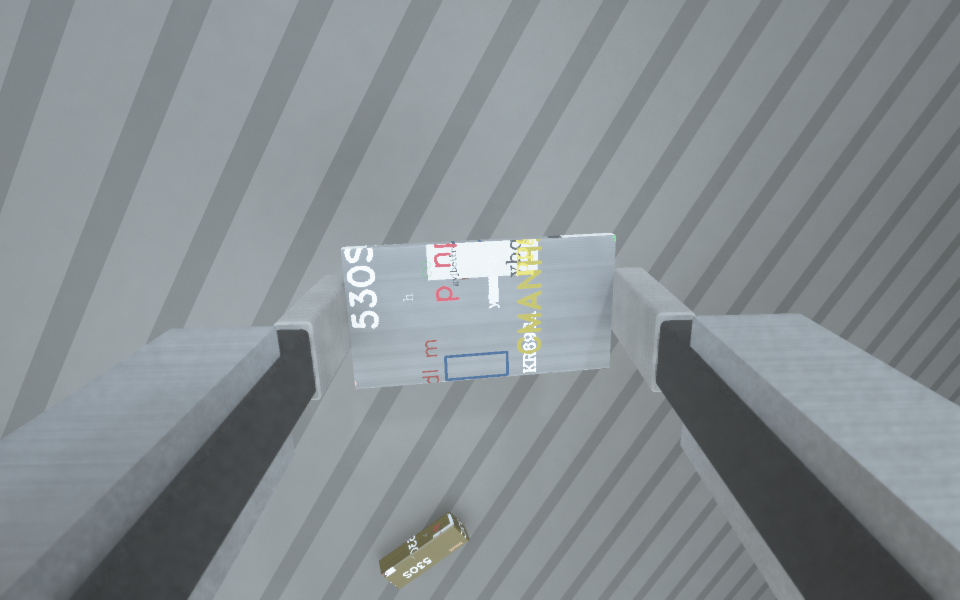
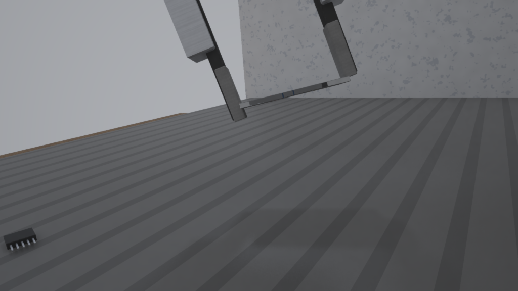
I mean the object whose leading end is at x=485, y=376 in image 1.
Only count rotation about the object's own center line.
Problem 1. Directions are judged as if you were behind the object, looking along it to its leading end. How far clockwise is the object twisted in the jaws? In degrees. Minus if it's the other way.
-8
